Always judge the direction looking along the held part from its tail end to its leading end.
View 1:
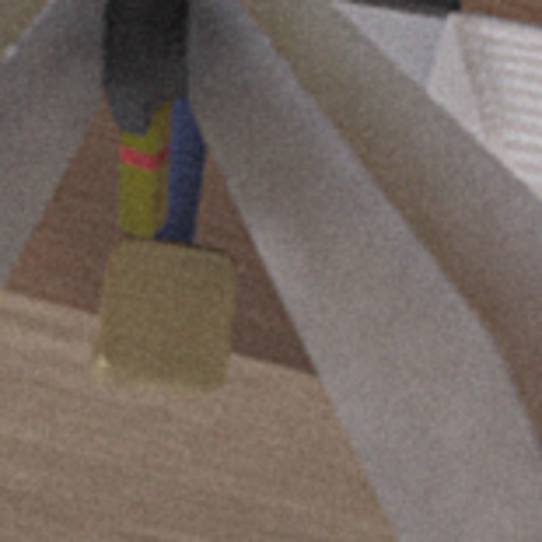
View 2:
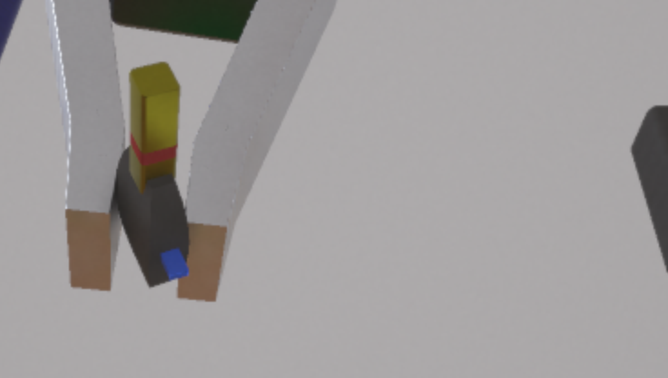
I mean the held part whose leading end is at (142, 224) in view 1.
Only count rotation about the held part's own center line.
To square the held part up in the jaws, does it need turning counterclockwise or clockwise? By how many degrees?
counterclockwise, 28°
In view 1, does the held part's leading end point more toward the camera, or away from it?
away
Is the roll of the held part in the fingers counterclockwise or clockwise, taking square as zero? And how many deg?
clockwise, 28°
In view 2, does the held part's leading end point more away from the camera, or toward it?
toward
